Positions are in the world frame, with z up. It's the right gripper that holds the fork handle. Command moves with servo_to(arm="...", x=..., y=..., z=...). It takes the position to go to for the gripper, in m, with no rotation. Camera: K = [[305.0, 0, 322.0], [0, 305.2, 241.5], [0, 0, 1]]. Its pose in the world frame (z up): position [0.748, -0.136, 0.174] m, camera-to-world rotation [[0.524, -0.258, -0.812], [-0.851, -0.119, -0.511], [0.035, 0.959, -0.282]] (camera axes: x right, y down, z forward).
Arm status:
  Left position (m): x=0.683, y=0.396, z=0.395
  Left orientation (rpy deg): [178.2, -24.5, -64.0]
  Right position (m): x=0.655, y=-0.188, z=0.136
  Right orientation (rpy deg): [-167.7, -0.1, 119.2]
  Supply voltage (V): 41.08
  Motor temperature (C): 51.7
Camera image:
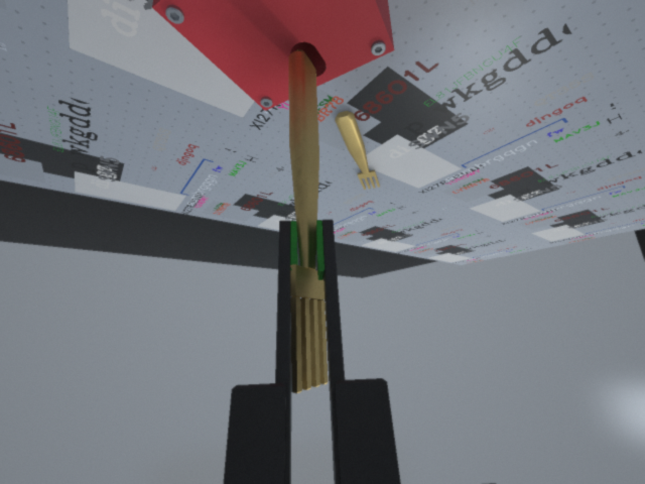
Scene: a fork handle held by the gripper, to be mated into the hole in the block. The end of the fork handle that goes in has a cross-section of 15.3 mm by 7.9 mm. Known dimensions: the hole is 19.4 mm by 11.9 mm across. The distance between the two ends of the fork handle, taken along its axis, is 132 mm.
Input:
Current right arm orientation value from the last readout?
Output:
[-167.7, -0.1, 119.2]
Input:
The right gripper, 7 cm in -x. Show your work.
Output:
Now at x=0.655, y=-0.188, z=0.136
Move by x=-0.070, y=0.000, z=0.000
x: 0.655 - 0.070 = 0.585
y: -0.188 + 0.000 = -0.188
z: 0.136 + 0.000 = 0.136
So: servo_to(arm="right", x=0.585, y=-0.188, z=0.136)
